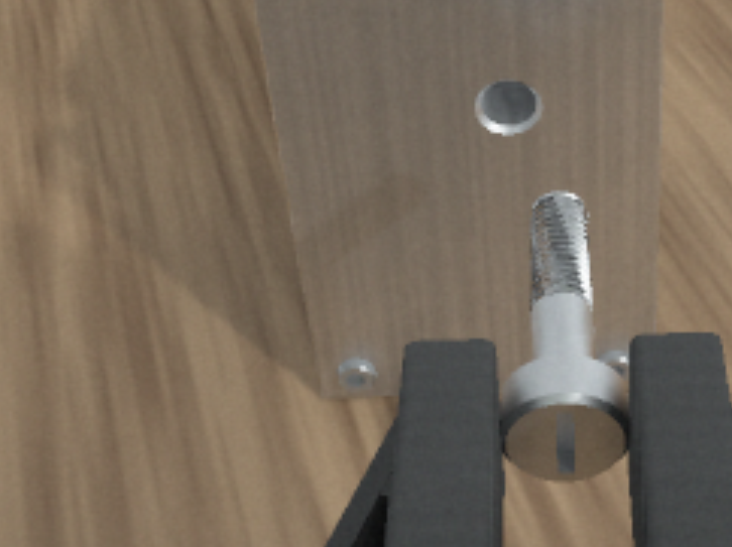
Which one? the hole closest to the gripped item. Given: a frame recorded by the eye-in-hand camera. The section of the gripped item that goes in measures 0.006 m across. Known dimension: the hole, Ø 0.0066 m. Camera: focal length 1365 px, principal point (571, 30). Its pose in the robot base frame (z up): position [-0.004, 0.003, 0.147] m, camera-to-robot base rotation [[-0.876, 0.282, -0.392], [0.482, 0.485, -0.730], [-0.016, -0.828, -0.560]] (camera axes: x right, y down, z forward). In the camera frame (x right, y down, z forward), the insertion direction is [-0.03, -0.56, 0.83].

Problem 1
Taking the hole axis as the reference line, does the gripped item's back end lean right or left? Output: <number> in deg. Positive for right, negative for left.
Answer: 0
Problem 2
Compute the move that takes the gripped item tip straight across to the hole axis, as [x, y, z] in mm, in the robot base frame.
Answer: [5.0, -2.6, -2.8]
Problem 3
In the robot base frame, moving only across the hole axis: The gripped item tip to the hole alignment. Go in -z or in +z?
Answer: -z
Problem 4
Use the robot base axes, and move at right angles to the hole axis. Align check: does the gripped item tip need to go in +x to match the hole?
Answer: Yes
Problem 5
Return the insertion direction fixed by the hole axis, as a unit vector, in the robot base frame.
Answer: [-0.46, -0.89, 0.00]
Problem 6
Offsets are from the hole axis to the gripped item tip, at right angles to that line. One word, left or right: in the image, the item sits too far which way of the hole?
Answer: right
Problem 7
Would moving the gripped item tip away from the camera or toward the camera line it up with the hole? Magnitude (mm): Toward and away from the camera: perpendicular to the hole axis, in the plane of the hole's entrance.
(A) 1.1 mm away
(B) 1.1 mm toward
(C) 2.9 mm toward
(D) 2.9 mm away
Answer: D
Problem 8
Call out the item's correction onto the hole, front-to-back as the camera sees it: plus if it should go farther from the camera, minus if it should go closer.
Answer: +2.9 mm
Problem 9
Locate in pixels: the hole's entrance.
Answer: (508, 107)
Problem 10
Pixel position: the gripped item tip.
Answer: (559, 211)
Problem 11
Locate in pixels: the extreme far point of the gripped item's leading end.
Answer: (558, 232)
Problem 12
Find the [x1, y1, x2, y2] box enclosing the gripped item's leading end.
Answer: [531, 190, 587, 232]
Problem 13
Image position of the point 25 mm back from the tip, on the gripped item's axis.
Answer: (564, 401)
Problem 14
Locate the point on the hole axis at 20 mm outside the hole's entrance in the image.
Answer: (506, 222)
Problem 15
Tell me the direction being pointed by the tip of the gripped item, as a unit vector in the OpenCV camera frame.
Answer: [-0.03, -0.56, 0.83]
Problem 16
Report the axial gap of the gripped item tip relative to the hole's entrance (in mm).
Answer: 21.7 mm
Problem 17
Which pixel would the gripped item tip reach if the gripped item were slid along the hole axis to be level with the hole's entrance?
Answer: (555, 87)
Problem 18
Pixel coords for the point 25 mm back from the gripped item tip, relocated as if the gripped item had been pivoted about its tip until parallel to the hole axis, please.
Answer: (564, 401)
